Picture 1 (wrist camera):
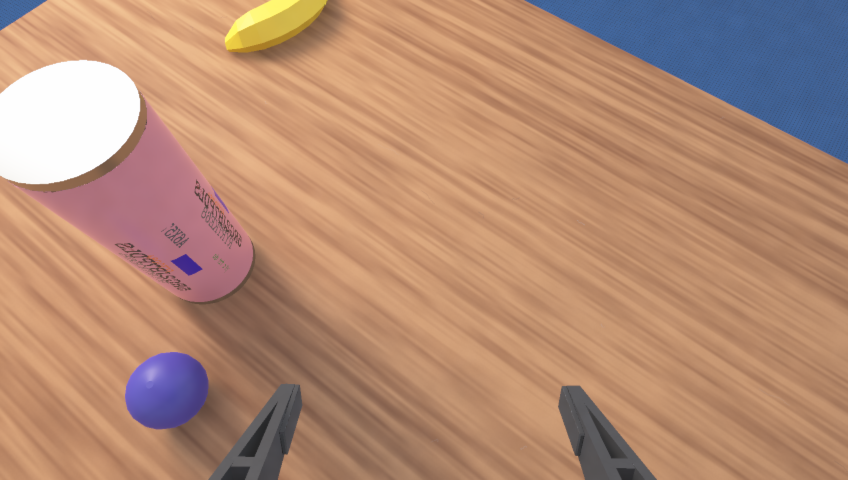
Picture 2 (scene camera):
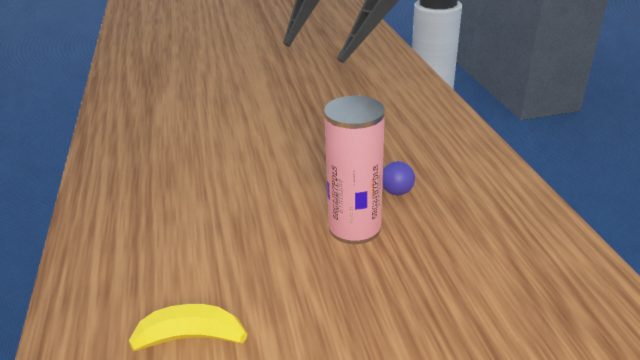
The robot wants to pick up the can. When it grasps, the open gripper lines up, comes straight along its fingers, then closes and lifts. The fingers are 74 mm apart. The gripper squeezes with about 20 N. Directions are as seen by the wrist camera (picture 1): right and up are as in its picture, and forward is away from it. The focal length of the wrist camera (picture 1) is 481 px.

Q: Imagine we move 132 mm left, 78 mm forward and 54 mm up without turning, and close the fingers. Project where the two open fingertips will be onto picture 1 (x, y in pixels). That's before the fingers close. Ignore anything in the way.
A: (51, 217) and (217, 218)

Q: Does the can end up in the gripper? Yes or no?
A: Yes

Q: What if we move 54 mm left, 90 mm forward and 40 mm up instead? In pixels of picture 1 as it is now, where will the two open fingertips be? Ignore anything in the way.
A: (235, 248) and (391, 250)

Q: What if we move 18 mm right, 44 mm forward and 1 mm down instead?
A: (379, 359) and (574, 361)

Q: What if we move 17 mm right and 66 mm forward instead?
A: (382, 344) and (556, 345)

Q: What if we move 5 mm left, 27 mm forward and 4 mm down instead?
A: (307, 381) and (523, 382)

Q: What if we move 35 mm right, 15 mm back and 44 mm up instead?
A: (422, 239) and (711, 242)
